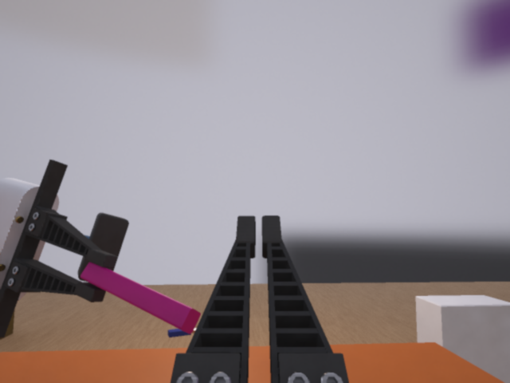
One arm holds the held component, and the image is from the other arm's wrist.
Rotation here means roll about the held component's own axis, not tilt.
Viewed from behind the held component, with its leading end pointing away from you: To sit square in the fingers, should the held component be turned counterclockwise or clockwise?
Clockwise
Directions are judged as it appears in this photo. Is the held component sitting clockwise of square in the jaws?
Yes
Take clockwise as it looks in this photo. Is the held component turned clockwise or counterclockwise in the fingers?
Clockwise
